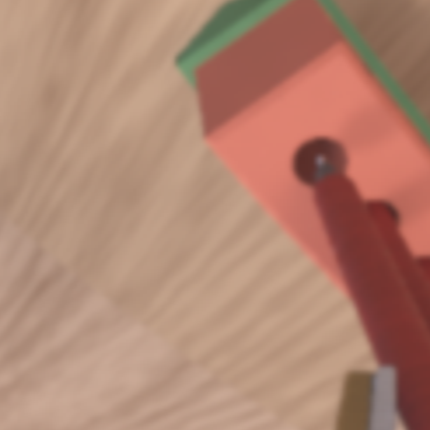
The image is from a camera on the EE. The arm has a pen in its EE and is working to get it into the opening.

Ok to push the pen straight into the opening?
Yes. It's lined up and straight, so guide it straight in.
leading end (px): [320, 158]
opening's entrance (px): [320, 162]
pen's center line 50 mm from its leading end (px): [381, 299]
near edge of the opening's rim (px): [310, 138]
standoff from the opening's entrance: 0.0002 m
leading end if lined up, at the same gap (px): [320, 163]
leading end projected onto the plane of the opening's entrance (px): [320, 158]
